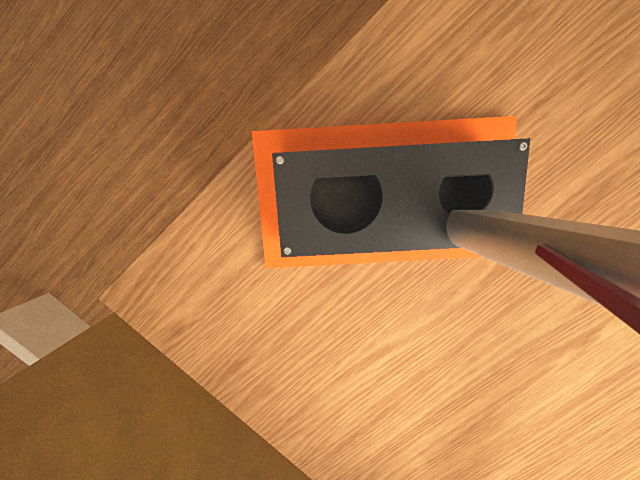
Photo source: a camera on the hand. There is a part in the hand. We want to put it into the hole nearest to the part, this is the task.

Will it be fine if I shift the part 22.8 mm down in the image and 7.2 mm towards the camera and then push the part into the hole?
Not yet. That move goes the wrong way. Tilt the part's tail end 3.5 degrees towards the camera, pivoting on its tip. Twist it 3.1 degrees counterclockwise, as seen from its tail end. Move the part 22.8 mm up in the image and 7.2 mm towards the camera. Then push it straight in.
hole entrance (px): (466, 191)
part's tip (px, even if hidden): (470, 224)
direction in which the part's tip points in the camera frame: [-0.06, -0.21, 0.98]
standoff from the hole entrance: 4.9 mm
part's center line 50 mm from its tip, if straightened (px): (518, 237)
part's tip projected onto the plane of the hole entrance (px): (466, 223)
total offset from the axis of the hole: 23.9 mm
